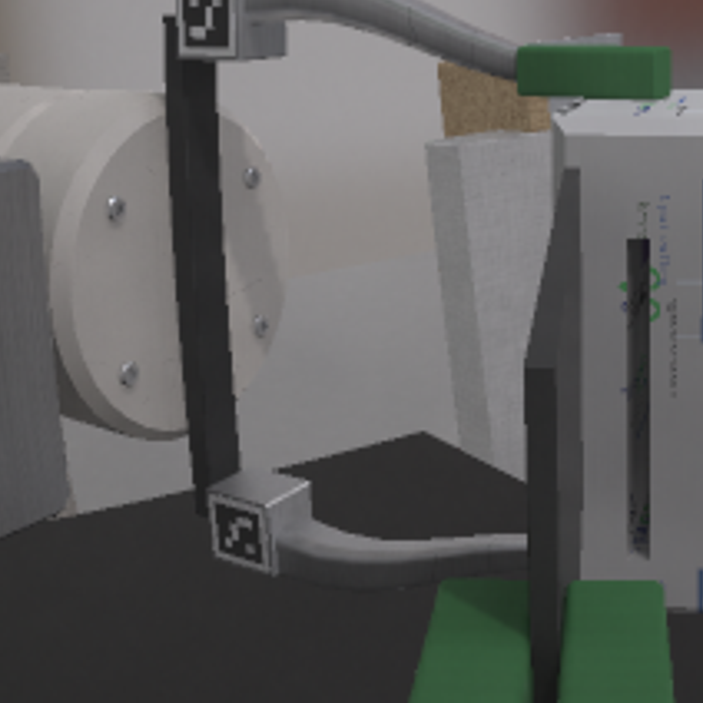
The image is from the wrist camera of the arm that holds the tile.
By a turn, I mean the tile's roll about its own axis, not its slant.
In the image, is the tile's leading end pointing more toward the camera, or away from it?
away
